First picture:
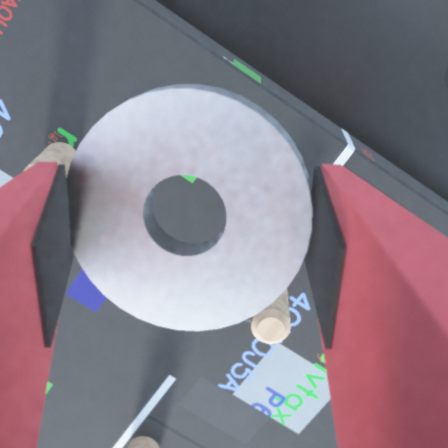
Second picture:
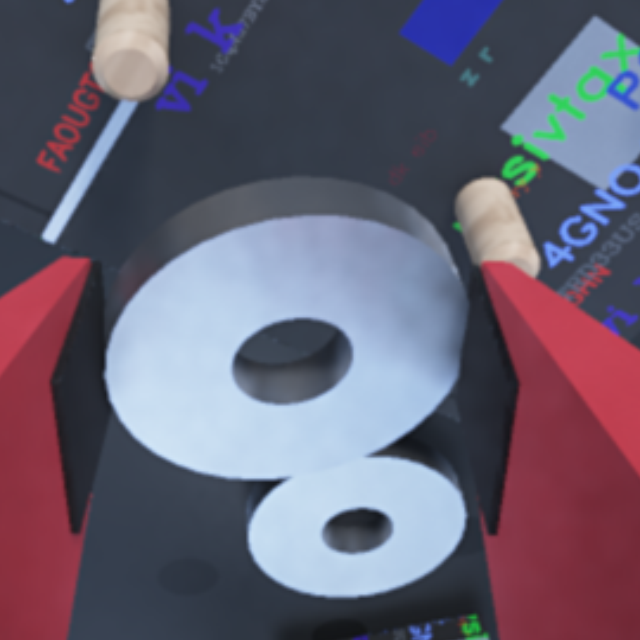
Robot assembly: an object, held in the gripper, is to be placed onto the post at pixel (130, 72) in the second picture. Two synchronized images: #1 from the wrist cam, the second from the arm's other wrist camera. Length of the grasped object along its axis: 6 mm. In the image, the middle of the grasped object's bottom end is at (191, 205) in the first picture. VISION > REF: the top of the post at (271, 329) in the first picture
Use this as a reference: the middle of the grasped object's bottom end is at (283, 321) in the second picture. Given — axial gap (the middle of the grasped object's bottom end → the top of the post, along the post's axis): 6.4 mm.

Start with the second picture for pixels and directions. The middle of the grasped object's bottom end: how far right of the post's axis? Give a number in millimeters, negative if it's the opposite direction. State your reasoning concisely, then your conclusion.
Leading end at (283, 321), post at (130, 72)
Gap along the axis ≈ 6.4 mm
Pushed straight on, it lands at (278, 283)
Its miss has a component of 137.2 px right
Scale that way ≈ 10.14 px/mm
Offset = 137.2 / 10.14 = 13.5 mm
So: +13.5
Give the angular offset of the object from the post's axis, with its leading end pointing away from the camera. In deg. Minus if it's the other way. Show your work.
Leading end at (283, 321)
10 mm back along its center line: (299, 392)
If it were straight, that would be at (290, 388)
The difference has a component of 5.3 px away from the camera
At about 7.57 px/mm, that's 5.3 / 7.57 = 0.7 mm
Its rear end leans asin(0.7 / 10) = 4° that way, so its leading end points toward the camera
So: -4
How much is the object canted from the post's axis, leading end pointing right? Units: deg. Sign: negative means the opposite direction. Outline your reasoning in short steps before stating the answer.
Leading end at (283, 321)
10 mm back along its center line: (299, 392)
If it were straight, that would be at (290, 388)
The difference has a component of 9.1 px right
At about 10.39 px/mm, that's 9.1 / 10.39 = 0.9 mm
Its rear end leans asin(0.9 / 10) = 5° that way, so its leading end points left
So: -5
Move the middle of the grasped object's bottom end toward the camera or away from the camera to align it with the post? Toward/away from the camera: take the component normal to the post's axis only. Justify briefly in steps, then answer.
The second picture: leading end at (283, 321), post at (130, 72)
The first picture: leading end at (191, 205), post at (271, 329)
Let g be the gap along the axis, d the offset away from the second picture's camera, and s the offset to the right in the second picture
s ≈ 13.5 mm
In the second picture it looks 22.9 mm out along the axis: 0.45 g + 0.88 d - 0.14 s = 22.9
In the first picture it looks -19.2 mm out along the axis: 0.5 g - 0.86 d - 0.08 s = -19.2
Solving: g = 6.5 mm, d = 24.8 mm
So: Toward
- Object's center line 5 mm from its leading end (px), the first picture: (185, 214)
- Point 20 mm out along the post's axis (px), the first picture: (273, 398)
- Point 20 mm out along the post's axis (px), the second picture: (122, 193)
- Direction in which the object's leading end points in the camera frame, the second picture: [-0.17, -0.71, 0.68]
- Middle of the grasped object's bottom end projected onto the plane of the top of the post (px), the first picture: (194, 191)
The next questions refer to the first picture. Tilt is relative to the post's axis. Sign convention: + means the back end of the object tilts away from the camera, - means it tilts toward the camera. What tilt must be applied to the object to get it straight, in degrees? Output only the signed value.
+4
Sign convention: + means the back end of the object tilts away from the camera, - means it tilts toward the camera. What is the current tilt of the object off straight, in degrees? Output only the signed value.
-4
